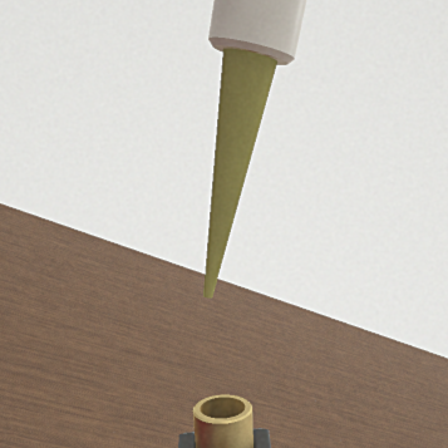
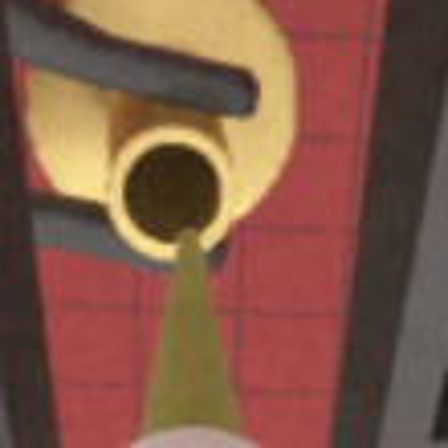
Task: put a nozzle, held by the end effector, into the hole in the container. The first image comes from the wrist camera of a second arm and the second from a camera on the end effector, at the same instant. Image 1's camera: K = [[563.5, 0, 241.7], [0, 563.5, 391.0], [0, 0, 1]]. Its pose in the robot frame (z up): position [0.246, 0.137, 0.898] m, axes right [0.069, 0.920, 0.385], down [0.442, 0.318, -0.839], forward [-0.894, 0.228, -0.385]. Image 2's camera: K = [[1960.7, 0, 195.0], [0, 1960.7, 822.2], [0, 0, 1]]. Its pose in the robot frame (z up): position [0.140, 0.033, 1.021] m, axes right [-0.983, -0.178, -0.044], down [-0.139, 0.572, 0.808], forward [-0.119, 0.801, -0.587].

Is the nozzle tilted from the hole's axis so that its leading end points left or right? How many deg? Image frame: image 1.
left, 13.2°
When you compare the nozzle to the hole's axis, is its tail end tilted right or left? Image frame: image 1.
right
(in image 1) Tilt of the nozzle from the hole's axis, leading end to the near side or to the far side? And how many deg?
near side, 1.1°
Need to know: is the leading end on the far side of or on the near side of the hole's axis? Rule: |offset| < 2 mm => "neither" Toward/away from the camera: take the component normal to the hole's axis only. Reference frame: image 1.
neither
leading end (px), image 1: [207, 296]
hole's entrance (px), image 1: [222, 407]
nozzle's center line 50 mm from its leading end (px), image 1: [254, 33]
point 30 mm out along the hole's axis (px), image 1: [216, 284]
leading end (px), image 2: [189, 237]
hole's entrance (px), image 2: [172, 193]
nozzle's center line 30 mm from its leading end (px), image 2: [191, 401]
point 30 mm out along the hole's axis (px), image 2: [180, 263]
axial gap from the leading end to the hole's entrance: 27.3 mm
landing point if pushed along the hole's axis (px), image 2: [181, 176]
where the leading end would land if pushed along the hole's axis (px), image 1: [214, 406]
